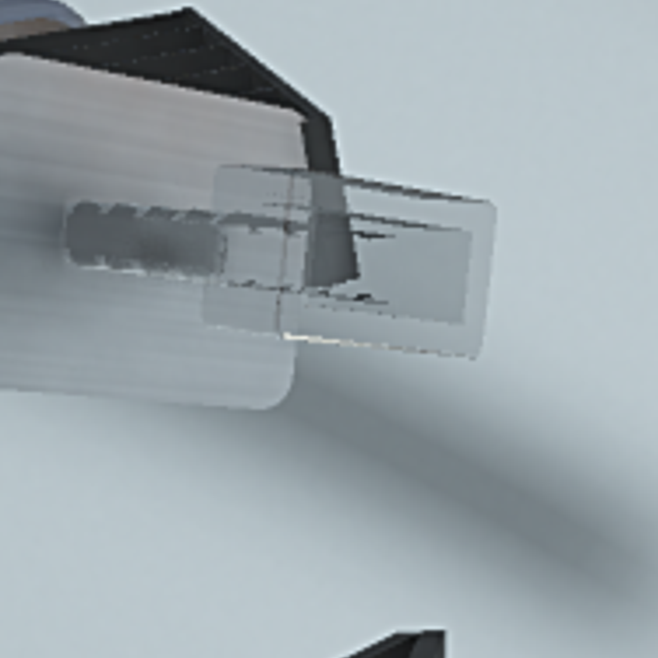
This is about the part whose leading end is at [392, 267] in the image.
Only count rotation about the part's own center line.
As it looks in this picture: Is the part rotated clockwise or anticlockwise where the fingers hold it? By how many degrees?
19 degrees clockwise
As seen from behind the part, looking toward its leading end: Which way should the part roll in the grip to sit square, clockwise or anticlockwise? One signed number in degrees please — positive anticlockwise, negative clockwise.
-19
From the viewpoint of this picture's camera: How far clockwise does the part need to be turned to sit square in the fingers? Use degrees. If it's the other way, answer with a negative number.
-19
